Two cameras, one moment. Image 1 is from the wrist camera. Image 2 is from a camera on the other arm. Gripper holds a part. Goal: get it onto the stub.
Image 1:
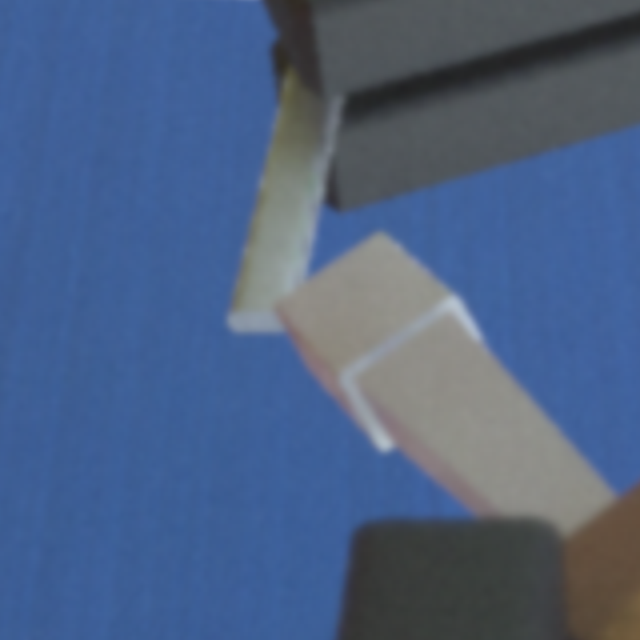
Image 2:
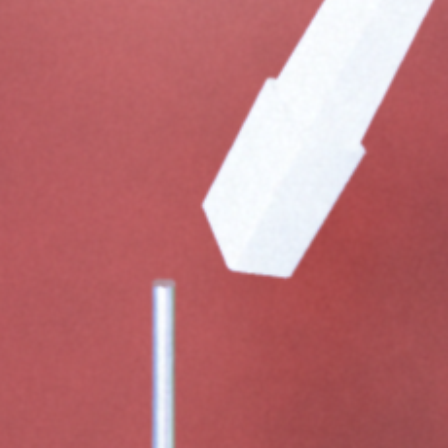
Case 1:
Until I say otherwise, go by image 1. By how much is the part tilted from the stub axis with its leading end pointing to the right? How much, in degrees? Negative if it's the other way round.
-21
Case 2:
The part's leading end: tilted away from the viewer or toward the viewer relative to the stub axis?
away
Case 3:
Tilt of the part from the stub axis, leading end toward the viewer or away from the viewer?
away
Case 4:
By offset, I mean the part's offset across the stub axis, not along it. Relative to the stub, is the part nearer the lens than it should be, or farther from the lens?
Nearer
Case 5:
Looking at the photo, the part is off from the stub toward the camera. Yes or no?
Yes
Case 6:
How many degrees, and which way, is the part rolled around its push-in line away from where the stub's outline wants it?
20° counterclockwise.
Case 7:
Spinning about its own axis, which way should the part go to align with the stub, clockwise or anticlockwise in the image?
It should go clockwise.
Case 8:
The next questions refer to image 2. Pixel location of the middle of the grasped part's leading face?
(244, 241)
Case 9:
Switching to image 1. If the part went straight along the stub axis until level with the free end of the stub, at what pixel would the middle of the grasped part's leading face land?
(356, 248)
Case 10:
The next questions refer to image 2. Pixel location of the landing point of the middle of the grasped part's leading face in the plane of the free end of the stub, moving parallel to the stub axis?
(244, 297)
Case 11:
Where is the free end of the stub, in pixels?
(163, 283)
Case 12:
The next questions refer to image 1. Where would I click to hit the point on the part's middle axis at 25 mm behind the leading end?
(465, 419)
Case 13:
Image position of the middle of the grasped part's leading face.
(346, 301)
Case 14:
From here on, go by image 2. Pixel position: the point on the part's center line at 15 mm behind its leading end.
(310, 123)
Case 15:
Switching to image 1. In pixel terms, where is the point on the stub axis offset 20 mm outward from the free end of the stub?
(217, 518)
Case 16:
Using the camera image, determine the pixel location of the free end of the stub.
(261, 322)
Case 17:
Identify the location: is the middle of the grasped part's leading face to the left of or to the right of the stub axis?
right
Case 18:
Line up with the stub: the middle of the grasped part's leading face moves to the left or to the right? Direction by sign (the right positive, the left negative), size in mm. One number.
-6.3
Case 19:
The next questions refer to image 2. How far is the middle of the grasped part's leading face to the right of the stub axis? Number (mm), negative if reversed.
8.5
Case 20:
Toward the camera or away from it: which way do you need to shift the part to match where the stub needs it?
Away
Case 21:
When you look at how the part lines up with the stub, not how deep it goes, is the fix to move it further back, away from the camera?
Yes
